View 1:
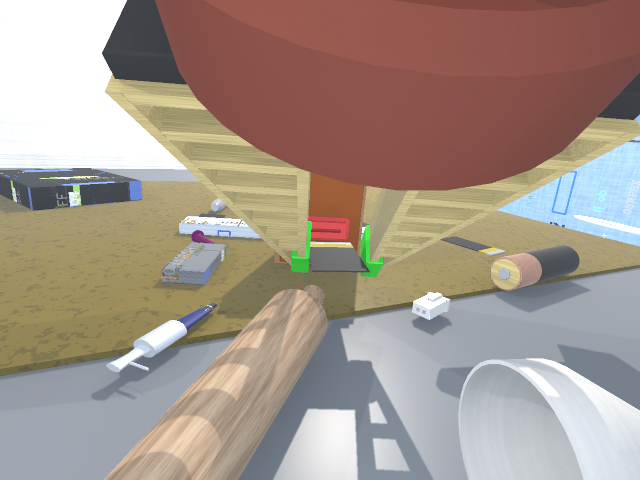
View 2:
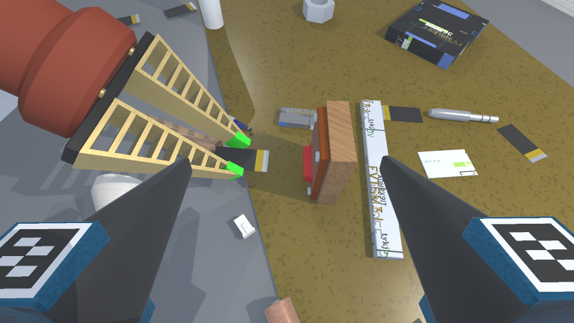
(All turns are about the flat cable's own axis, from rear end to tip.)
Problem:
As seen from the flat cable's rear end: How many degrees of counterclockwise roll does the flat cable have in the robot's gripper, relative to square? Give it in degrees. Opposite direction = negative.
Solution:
2.1
